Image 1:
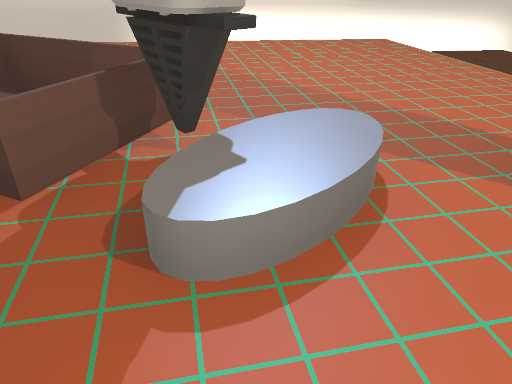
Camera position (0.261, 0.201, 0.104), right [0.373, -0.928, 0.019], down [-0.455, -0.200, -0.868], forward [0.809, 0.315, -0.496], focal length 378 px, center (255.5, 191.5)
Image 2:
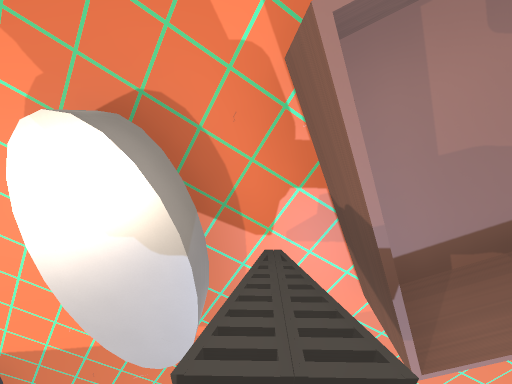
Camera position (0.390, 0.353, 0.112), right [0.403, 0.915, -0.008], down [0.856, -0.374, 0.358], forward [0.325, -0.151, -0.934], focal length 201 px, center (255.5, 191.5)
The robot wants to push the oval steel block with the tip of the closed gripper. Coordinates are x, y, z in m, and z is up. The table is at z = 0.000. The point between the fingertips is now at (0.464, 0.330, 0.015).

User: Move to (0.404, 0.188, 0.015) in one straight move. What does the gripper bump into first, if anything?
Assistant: The oval steel block
